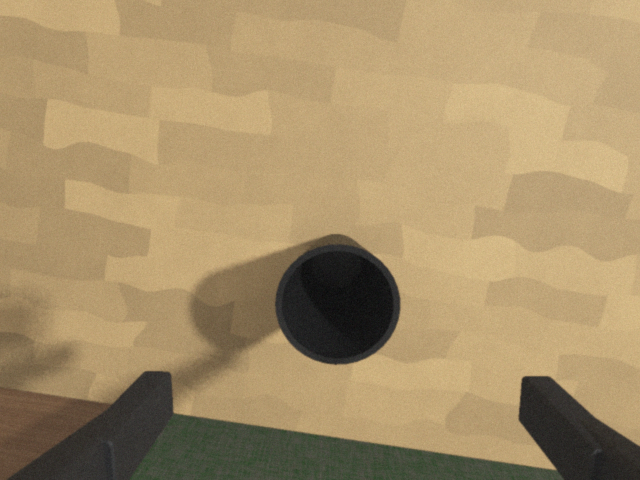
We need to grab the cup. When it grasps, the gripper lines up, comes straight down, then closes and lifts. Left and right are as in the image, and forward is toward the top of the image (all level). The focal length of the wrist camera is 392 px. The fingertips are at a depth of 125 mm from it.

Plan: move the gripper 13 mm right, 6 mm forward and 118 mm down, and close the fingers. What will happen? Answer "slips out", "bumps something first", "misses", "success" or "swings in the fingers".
success

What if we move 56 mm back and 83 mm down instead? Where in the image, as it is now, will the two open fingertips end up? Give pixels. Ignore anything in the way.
[239, 405] and [439, 409]

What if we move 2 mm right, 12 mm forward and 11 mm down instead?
[190, 344] and [512, 348]

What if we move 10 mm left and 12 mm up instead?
[121, 415] and [503, 422]

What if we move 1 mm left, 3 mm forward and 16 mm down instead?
[188, 361] and [495, 365]

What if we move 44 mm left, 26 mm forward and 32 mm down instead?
[91, 287] and [370, 288]

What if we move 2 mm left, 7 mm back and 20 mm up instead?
[136, 458] and [544, 466]

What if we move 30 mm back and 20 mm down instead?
[198, 437] and [488, 443]
